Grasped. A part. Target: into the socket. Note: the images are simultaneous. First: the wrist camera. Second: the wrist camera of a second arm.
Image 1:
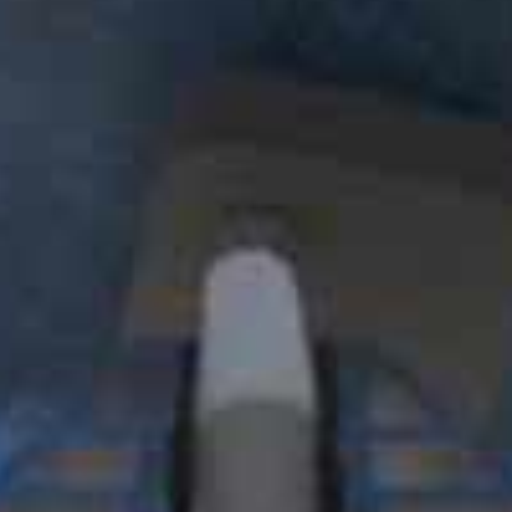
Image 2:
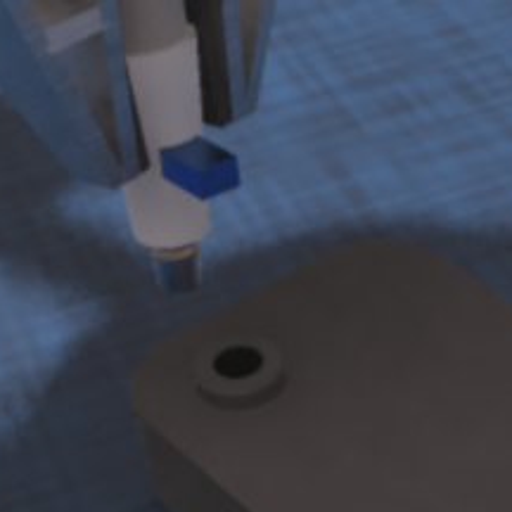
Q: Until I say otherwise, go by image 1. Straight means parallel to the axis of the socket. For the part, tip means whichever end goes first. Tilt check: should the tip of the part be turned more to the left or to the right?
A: right
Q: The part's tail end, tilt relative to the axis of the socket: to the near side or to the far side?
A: Near side
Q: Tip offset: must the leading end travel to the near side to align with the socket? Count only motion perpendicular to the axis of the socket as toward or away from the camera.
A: No
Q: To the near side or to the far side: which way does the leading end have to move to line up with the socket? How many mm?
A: Far side, 7.3 mm
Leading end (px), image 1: (248, 246)
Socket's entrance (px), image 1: (253, 253)
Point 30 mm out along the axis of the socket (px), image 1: (223, 471)
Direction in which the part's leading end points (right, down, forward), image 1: [-0.03, -0.56, 0.83]
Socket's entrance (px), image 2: (238, 362)
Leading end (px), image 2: (179, 282)
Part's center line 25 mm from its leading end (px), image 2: (144, 53)
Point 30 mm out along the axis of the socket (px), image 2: (193, 117)
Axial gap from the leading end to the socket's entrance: 7.6 mm
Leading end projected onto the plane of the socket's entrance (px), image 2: (191, 337)
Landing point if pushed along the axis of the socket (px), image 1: (254, 198)
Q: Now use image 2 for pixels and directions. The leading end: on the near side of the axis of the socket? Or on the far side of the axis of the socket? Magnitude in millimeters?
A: Far side, 5.7 mm
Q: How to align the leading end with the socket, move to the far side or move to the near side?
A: Near side
